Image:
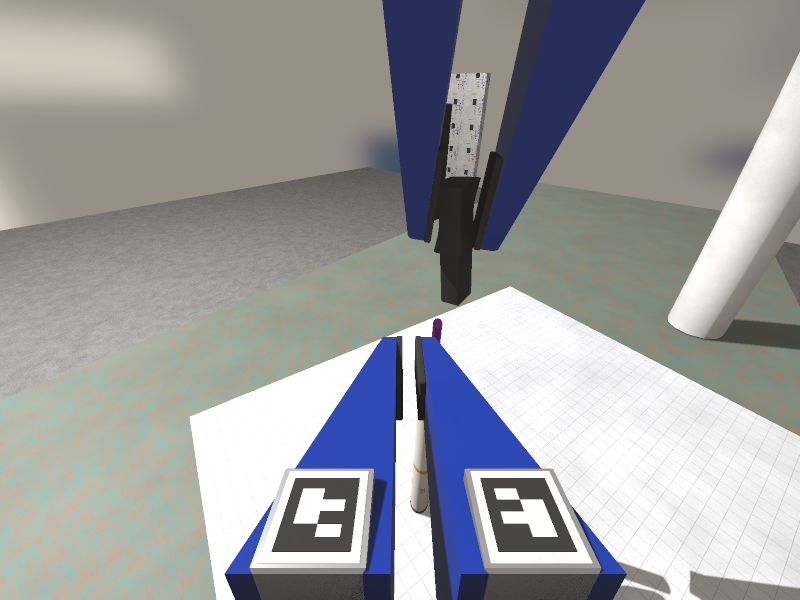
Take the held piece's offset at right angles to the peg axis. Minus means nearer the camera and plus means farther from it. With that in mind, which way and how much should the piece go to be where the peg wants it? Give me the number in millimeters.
-3.9 mm
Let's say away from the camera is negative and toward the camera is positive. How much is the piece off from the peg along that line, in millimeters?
-3.9 mm
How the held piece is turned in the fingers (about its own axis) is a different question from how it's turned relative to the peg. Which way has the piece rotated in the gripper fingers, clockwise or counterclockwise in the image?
Clockwise
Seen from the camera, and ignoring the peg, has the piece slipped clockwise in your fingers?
Yes
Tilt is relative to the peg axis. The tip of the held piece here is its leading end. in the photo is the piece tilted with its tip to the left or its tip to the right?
right
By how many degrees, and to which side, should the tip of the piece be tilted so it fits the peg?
6° to the left
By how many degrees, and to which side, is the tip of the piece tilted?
6° to the right
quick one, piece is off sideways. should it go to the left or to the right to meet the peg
to the left
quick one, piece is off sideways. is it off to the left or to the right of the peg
to the right
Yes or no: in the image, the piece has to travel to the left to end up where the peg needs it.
Yes
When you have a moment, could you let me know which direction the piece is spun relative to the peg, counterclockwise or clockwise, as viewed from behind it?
Clockwise
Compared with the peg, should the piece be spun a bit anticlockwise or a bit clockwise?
anticlockwise
